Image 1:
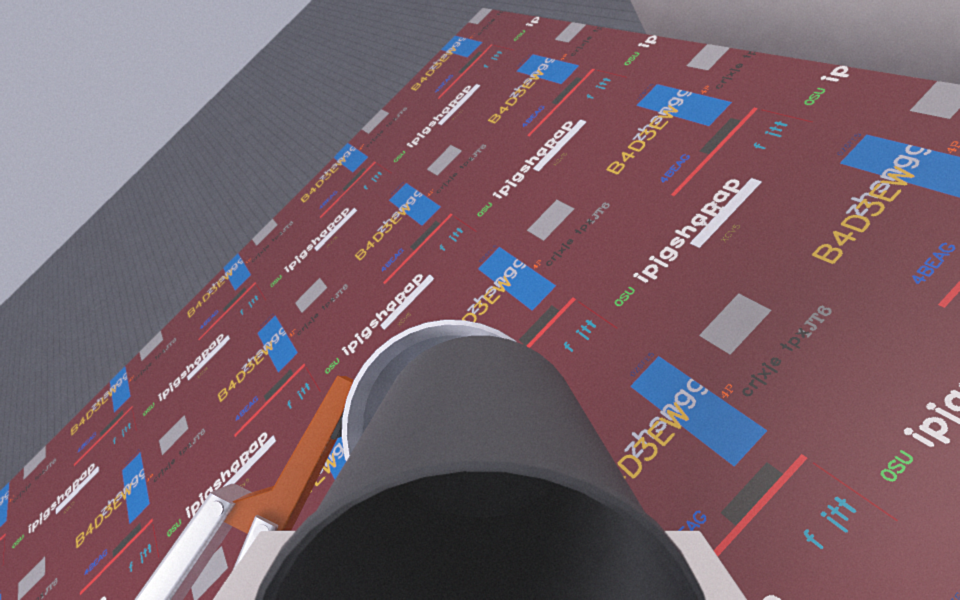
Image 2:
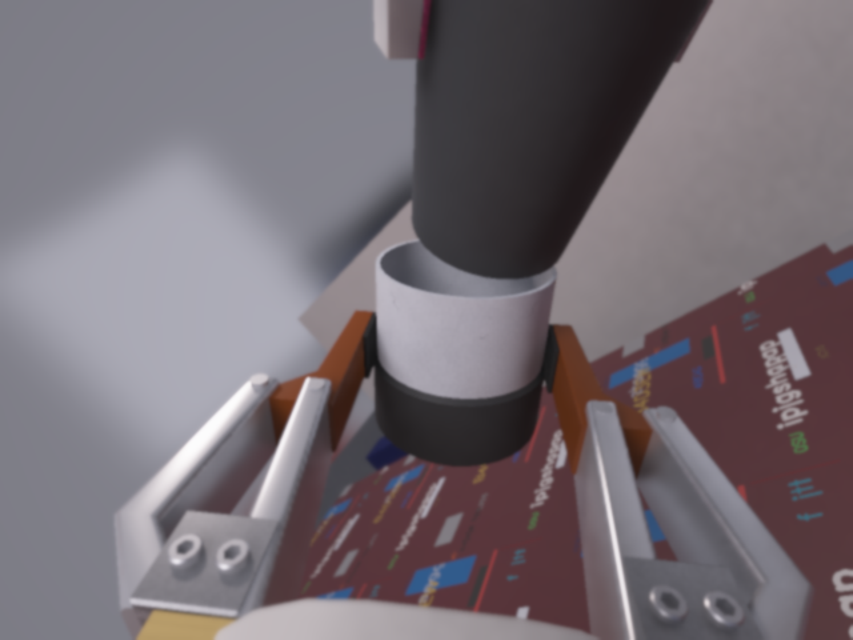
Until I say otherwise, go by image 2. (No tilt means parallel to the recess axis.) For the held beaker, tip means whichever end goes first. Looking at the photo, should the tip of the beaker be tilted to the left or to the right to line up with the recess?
To the right.
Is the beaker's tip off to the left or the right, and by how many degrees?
The left, 8°
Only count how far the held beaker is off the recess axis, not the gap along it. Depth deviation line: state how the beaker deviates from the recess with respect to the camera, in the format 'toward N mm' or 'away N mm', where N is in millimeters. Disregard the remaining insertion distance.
away 3 mm
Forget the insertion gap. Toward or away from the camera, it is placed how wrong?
Too far away from the camera
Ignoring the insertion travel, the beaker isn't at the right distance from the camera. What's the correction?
Bring it closer to the camera.
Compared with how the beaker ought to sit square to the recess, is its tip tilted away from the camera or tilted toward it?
Away from the camera
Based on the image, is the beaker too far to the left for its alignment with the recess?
No
